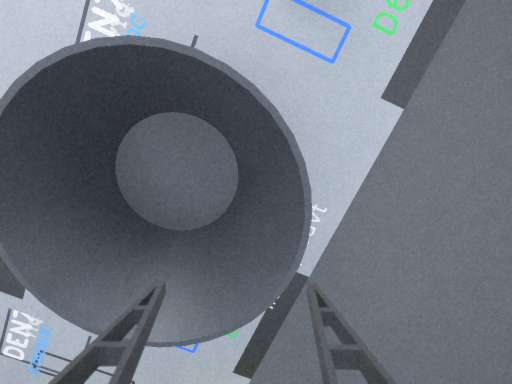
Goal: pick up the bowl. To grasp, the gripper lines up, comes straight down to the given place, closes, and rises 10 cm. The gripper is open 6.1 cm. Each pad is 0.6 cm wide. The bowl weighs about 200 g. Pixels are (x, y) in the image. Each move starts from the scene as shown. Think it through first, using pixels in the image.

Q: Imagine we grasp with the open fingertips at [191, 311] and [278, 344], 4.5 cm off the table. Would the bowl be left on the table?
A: Way in: a finger hits the bowl at [184, 338].
Answer: Yes

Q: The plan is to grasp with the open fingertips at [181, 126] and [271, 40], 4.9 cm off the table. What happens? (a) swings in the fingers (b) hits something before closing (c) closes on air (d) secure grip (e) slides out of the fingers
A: Way in: clear.
The fingers overlap it by 2.3 cm from their tips.
Width at the pads: 1.7 cm
Once gripped, the pads press on it about 25° from head-on.
Weight: about 200 g
Center of mass: [166, 188], 7.3 cm horizontally from the middle of where it's gripped
That's more twist than the pads can resist.
Answer: a
